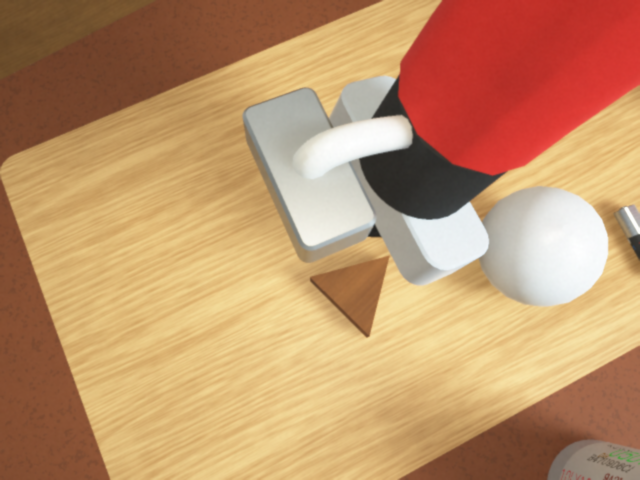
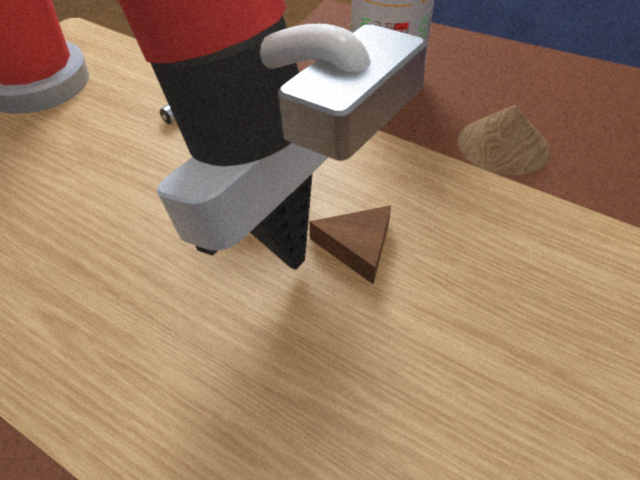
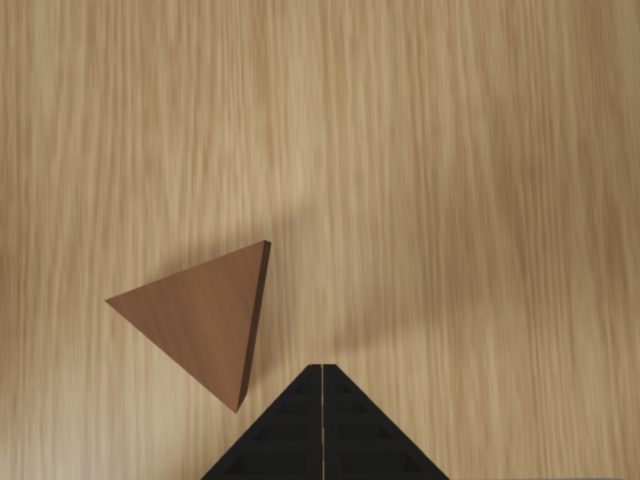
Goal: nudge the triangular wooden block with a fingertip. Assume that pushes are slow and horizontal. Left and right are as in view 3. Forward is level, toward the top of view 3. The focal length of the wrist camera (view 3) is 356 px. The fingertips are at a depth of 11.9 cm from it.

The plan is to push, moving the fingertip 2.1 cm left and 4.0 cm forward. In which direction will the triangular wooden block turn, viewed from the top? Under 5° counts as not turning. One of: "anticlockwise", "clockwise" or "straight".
anticlockwise

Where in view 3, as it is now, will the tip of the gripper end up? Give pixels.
[260, 250]

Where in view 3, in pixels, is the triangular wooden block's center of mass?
[209, 313]

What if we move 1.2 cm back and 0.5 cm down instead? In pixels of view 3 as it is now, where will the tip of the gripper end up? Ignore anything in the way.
[322, 400]

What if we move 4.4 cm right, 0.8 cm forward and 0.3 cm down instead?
[450, 343]
